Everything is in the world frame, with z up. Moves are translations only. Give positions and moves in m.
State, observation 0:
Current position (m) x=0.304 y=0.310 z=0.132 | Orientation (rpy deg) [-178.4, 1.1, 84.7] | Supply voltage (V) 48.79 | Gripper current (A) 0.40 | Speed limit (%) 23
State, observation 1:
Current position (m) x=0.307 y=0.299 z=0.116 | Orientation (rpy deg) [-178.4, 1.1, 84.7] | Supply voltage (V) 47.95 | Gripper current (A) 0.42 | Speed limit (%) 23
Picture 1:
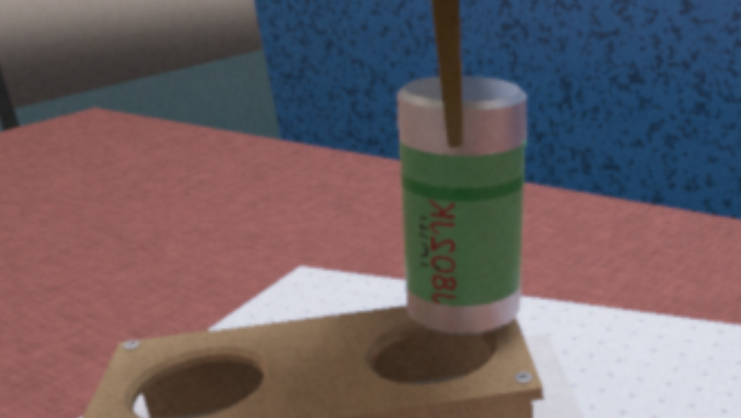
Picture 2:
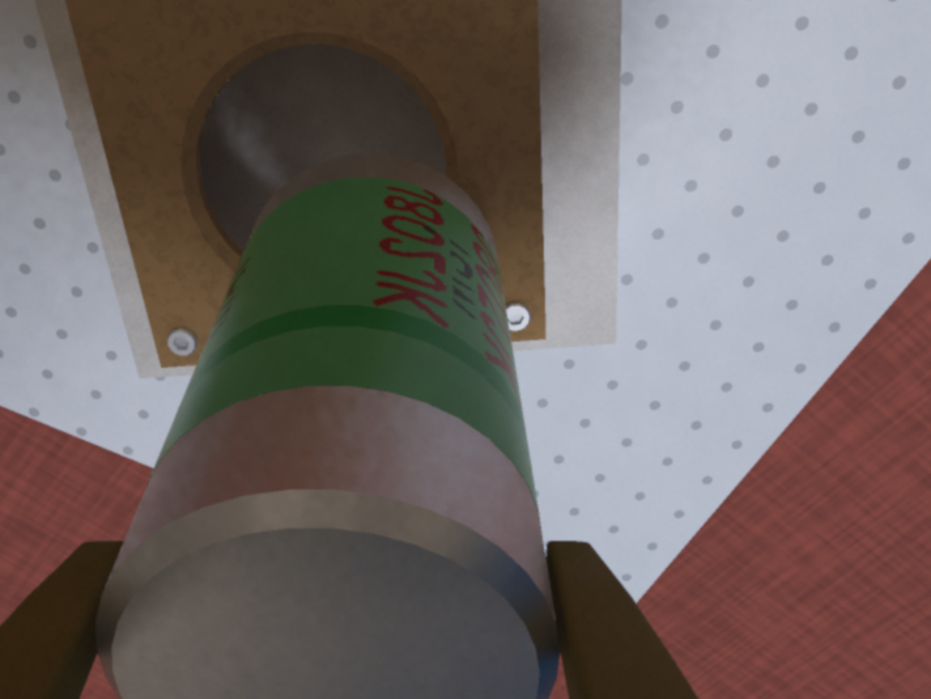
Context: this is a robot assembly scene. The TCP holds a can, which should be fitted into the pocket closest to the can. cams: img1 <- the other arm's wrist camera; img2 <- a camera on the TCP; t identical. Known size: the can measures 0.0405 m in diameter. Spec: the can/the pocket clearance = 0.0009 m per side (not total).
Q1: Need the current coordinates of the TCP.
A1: x=0.307 y=0.299 z=0.116
